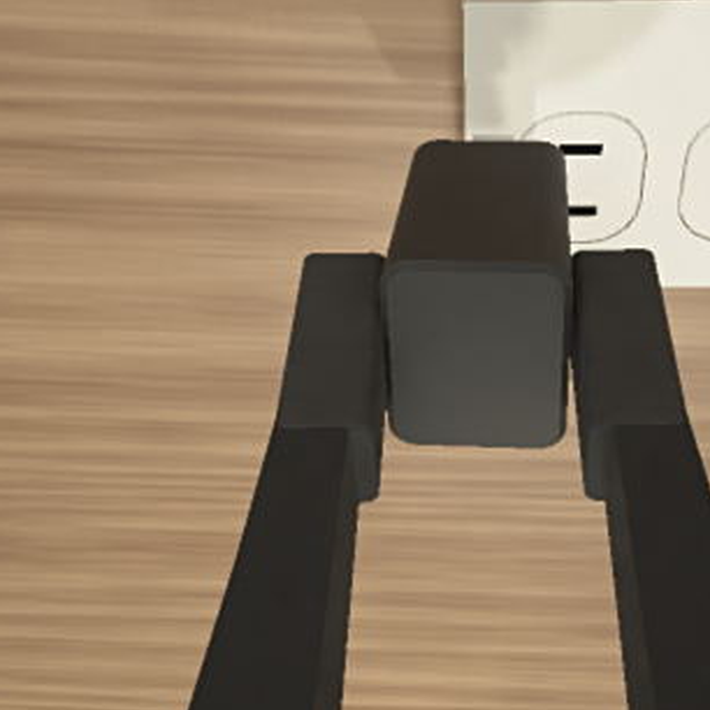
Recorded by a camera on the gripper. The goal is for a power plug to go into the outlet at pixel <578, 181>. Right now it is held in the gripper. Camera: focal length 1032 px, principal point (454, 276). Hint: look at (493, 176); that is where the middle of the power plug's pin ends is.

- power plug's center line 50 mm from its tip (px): (476, 355)
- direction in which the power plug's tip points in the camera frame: [0.07, -0.50, 0.87]
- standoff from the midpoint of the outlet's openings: 9 mm
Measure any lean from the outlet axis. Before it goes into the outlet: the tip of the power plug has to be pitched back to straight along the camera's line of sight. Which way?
Toward the lens
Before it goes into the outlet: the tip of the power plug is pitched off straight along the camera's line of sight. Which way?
Away from the lens
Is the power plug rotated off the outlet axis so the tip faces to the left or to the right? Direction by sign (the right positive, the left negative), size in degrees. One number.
2
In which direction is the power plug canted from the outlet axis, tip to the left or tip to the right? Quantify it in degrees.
right, 2 degrees
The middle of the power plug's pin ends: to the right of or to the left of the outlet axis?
left
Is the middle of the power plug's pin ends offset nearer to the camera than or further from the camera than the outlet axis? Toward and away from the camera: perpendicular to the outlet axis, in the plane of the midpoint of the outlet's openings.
nearer
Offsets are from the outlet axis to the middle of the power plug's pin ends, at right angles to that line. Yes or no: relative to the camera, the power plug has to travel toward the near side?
No
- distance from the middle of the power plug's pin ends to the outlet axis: 16 mm
